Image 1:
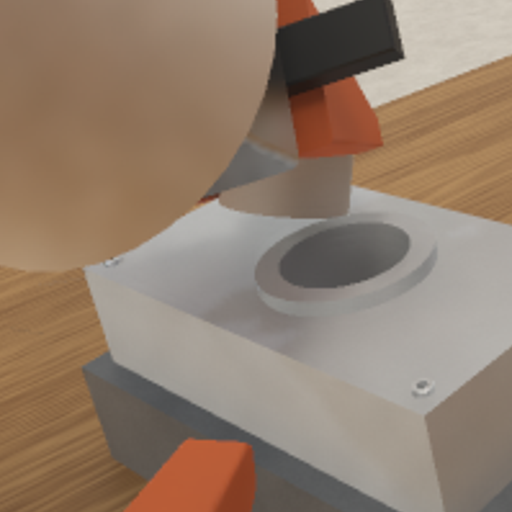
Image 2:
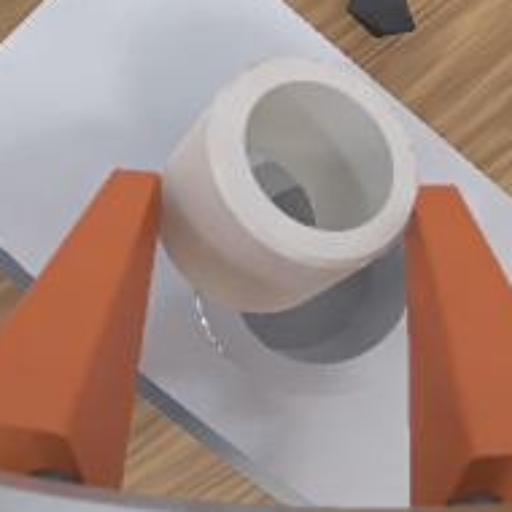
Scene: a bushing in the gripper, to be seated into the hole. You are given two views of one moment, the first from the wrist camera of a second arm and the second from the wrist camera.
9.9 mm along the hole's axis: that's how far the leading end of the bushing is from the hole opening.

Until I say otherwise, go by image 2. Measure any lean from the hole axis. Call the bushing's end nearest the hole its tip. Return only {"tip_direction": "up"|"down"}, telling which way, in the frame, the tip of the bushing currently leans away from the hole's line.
{"tip_direction": "down"}
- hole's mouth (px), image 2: [324, 273]
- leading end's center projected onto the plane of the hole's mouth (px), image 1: [293, 243]
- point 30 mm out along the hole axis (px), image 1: [317, 134]
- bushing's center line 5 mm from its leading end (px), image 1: [286, 185]
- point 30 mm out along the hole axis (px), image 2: [383, 275]
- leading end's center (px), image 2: [251, 216]
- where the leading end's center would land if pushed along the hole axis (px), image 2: [241, 219]

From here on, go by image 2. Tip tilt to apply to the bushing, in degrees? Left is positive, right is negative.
-14.0°

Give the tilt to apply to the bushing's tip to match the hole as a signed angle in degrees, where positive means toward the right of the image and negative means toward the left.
+14.0°

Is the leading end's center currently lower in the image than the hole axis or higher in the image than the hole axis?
higher
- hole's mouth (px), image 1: [344, 253]
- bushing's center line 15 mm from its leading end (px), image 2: [294, 178]
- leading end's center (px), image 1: [284, 206]
